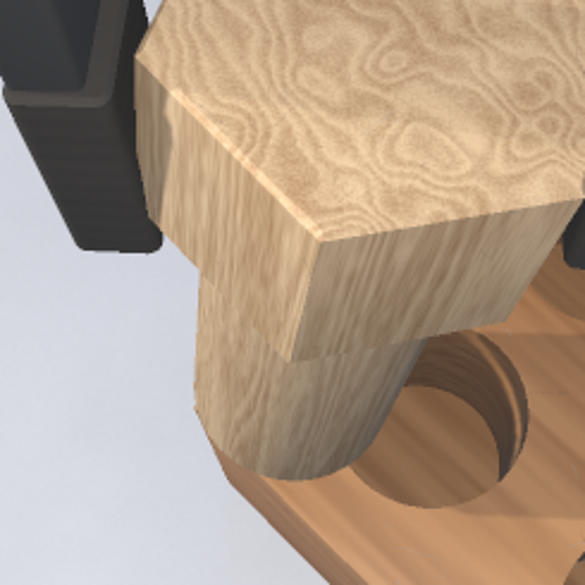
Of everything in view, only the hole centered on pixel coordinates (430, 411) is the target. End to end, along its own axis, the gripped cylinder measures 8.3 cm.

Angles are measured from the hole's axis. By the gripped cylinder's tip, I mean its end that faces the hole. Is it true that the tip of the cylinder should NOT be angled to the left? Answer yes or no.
yes
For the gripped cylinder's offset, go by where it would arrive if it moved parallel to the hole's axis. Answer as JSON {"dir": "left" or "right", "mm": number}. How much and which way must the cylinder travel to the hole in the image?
{"dir": "right", "mm": 20.3}
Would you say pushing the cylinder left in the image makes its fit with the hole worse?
Yes
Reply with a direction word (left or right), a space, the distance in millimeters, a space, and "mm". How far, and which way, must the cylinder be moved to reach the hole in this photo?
right 20.3 mm
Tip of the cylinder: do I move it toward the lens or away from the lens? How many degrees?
Away from the lens, 4°
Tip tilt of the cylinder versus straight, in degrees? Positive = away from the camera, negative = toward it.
-4°
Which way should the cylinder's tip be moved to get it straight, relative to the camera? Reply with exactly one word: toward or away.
away
